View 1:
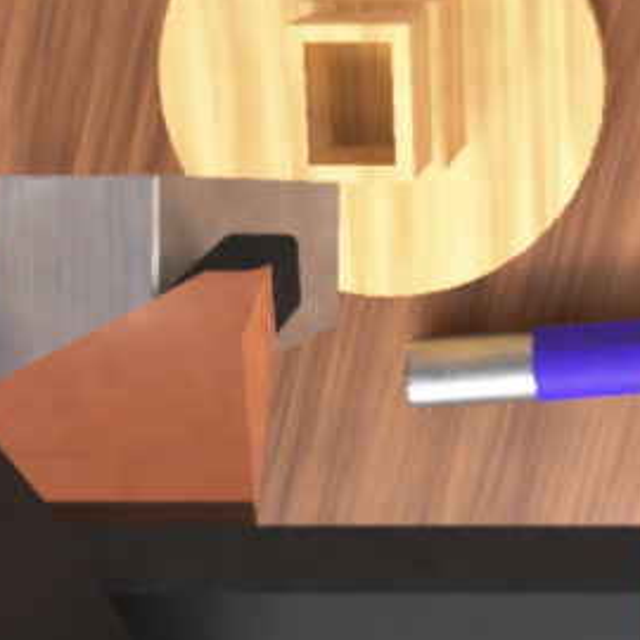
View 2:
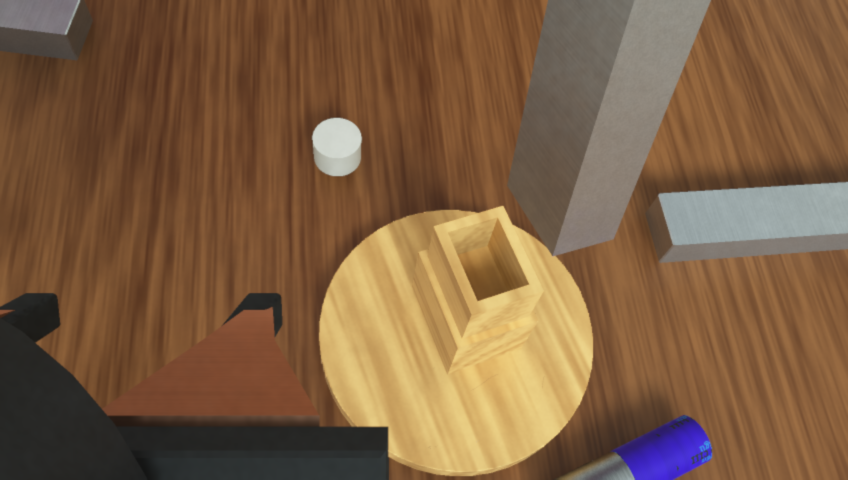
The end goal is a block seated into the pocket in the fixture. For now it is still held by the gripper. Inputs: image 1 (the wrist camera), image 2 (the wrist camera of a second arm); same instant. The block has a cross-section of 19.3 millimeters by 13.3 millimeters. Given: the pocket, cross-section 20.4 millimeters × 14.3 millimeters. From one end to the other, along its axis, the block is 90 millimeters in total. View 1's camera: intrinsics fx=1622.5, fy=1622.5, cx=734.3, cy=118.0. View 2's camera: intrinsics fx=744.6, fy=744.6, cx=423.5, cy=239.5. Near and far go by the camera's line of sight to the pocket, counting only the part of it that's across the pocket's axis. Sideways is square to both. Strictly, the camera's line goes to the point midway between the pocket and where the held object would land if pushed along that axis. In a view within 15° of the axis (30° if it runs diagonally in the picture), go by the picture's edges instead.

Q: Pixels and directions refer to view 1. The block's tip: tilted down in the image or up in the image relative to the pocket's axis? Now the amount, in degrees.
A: down, 13 deg

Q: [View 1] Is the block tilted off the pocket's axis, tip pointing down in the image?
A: yes

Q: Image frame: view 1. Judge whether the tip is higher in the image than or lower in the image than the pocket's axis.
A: lower

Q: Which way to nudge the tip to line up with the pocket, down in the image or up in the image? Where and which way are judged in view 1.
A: up

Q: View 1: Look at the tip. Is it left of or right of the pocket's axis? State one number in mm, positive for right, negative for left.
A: 1.6

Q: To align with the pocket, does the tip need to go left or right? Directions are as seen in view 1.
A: left

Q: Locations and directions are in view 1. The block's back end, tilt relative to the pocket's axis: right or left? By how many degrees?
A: right, 4 deg

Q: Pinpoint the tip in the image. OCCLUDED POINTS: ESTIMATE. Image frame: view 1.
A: [290, 253]

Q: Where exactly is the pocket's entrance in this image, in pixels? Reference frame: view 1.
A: [349, 104]

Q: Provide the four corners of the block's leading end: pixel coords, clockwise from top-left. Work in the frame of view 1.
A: [244, 185], [337, 184], [336, 320], [243, 322]

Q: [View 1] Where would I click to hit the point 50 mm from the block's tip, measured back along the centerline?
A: [197, 270]

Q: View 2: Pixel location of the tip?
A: [558, 213]

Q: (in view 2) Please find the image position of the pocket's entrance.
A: [487, 258]

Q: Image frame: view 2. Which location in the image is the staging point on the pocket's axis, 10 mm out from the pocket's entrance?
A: [494, 240]

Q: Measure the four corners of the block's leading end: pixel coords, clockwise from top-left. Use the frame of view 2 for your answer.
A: [509, 187], [563, 174], [610, 239], [552, 255]

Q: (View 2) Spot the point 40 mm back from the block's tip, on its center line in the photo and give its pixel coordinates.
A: [612, 39]

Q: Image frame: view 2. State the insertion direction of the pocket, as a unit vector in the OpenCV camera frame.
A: [-0.09, 0.45, 0.89]

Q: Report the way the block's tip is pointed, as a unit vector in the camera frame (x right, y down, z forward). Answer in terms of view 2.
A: [-0.07, 0.65, 0.76]

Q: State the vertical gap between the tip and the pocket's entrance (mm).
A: 45.1 mm

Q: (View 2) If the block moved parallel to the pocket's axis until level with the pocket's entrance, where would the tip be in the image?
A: [514, 300]

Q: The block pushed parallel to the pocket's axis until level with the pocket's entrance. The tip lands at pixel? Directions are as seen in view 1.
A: [362, 182]

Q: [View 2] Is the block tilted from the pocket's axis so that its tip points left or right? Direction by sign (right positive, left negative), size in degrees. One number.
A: 6

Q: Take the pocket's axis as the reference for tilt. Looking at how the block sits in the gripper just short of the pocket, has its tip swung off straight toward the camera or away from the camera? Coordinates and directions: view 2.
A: Its tip has swung 12° toward the camera.

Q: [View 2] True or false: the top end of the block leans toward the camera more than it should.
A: False

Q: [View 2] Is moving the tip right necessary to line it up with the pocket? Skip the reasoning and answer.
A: no

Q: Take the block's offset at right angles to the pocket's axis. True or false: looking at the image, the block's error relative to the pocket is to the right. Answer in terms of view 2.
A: True
